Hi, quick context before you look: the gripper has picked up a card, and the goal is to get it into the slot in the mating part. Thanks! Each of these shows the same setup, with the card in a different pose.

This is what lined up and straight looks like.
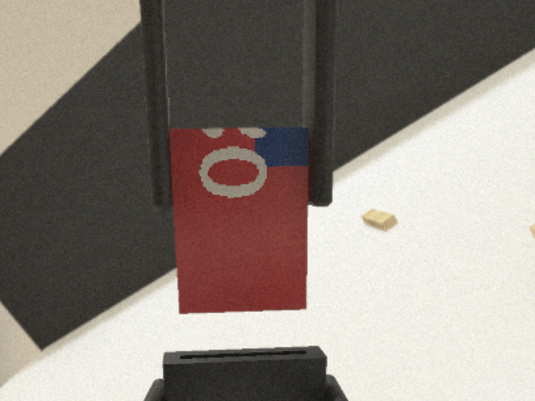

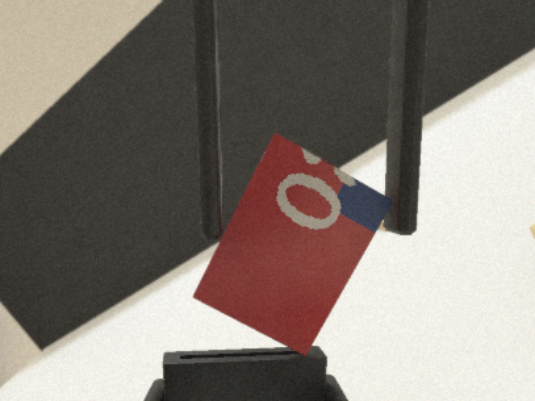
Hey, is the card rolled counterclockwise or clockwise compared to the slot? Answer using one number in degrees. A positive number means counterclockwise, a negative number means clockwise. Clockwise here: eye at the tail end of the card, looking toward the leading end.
-5

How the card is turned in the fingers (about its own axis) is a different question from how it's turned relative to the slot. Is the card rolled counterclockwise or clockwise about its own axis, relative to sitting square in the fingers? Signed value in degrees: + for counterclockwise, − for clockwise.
0

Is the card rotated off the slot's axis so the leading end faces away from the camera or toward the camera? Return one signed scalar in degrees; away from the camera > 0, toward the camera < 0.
-2

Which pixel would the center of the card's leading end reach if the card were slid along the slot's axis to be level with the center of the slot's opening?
(249, 356)

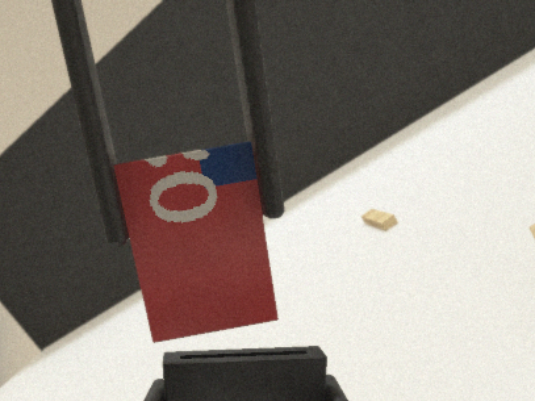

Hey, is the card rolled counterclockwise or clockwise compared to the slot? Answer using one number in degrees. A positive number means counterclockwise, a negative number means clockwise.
0

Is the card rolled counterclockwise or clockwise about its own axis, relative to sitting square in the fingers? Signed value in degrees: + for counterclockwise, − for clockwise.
0

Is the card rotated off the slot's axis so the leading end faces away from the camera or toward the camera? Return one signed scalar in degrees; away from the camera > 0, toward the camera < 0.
0

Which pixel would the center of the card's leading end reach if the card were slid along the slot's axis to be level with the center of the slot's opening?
(216, 356)

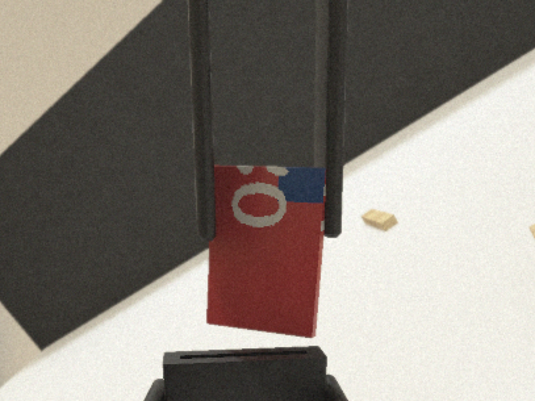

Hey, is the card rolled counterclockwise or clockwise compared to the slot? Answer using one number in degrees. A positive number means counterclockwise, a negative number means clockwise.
-31

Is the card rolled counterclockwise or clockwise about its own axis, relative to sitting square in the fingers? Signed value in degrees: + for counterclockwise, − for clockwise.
-31

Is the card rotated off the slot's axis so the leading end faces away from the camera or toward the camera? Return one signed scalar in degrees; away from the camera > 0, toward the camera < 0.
-4

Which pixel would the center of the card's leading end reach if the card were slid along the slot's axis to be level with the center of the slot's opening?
(259, 341)

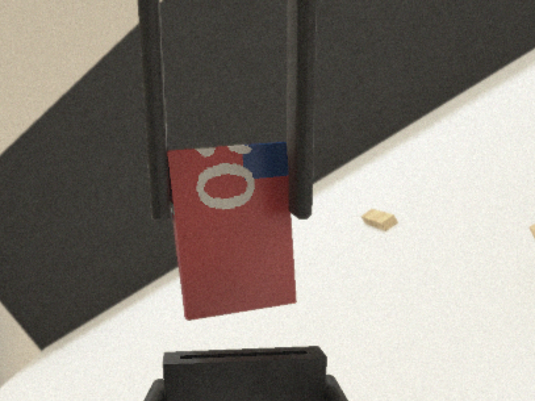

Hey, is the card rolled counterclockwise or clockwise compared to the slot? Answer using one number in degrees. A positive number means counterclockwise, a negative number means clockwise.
16

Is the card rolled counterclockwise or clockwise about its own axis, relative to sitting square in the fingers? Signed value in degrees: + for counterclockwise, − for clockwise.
16

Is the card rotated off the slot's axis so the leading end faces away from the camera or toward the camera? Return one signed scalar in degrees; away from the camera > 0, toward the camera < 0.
0

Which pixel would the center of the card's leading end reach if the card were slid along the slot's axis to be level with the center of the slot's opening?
(242, 340)
